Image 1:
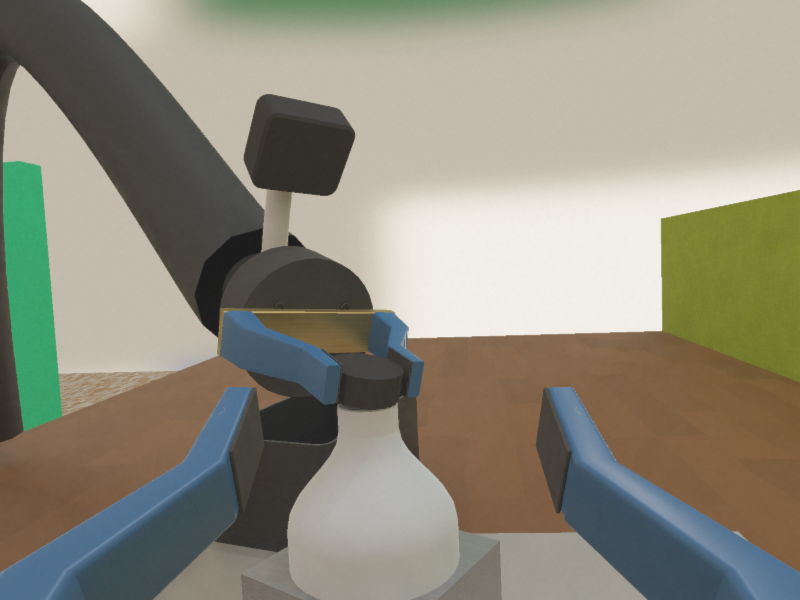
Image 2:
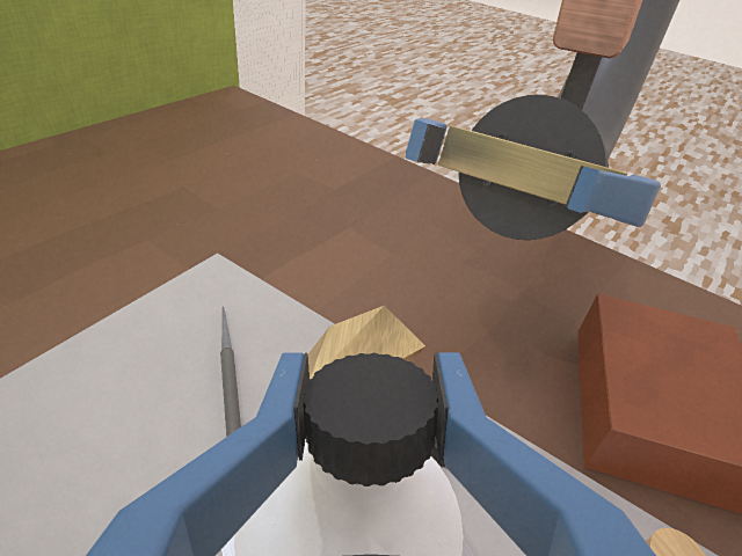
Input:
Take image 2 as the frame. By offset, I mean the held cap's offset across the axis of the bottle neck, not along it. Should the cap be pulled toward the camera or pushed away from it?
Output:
pushed
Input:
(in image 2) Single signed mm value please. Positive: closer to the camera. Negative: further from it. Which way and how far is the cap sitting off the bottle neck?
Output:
1.3
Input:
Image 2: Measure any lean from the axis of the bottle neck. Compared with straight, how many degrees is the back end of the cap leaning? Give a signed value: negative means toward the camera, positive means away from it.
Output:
+12°
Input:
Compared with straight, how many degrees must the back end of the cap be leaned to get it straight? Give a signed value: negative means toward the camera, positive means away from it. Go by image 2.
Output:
-12°
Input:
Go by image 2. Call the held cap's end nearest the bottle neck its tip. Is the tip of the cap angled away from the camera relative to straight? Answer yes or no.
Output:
no
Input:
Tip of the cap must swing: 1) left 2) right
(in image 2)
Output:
1
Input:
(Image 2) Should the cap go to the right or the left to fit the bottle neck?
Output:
It should go to the left.
